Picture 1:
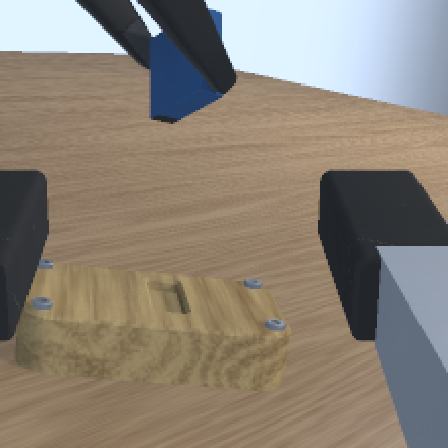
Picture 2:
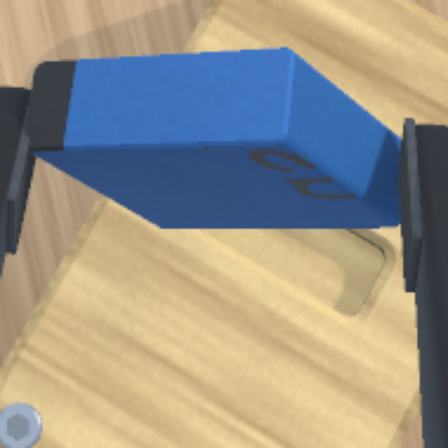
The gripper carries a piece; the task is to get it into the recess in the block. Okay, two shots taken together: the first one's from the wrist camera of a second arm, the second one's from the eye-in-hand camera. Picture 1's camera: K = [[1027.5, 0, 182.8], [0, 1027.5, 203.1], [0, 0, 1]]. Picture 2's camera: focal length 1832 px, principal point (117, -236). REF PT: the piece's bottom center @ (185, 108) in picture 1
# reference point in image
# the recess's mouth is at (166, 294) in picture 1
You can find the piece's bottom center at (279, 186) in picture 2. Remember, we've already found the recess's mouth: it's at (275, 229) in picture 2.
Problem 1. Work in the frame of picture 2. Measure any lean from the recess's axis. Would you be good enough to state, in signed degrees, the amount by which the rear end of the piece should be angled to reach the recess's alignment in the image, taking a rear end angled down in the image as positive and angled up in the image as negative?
+11.2°
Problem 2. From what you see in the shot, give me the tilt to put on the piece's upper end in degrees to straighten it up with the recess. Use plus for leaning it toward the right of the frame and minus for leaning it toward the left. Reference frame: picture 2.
27.9°
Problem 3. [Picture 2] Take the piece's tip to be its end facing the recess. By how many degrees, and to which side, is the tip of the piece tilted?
27.9° to the right
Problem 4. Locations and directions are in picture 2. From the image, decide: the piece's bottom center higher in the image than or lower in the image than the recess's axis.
Lower
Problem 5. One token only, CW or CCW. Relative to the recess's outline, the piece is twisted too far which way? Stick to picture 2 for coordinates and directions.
CCW
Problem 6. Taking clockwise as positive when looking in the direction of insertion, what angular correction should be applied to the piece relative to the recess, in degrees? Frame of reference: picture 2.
24.9°
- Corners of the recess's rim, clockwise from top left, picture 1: (146, 278), (177, 281), (188, 312), (154, 309)
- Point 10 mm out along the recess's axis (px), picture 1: (171, 260)
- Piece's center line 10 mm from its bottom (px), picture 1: (185, 74)
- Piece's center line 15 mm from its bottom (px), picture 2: (204, 135)
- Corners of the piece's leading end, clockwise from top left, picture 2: (166, 147), (409, 139), (403, 229), (155, 229)
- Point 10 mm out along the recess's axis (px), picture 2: (279, 220)
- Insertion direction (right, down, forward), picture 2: [0.04, 0.33, 0.94]
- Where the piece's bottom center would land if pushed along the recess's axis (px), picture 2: (260, 237)
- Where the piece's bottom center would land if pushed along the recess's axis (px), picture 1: (160, 292)
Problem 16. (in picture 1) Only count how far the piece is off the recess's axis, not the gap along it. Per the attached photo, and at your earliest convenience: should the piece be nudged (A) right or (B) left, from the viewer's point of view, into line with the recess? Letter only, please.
A
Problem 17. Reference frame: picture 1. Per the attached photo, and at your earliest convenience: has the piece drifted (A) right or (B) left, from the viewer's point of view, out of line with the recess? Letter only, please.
B
